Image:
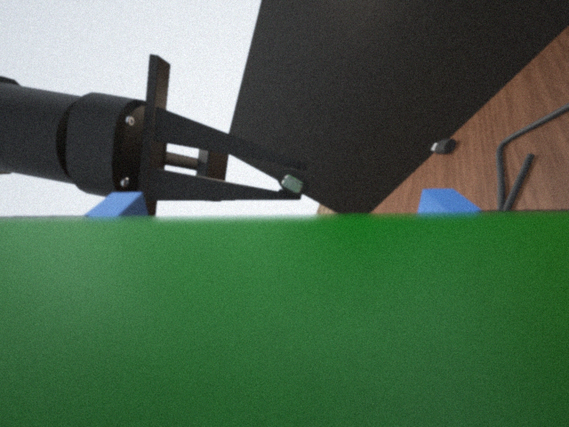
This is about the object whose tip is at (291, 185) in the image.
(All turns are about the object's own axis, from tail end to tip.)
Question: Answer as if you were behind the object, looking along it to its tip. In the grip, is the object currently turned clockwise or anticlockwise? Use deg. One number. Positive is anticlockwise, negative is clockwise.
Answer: 19

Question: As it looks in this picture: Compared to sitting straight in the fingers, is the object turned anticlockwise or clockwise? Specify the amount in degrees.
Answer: 19 deg clockwise
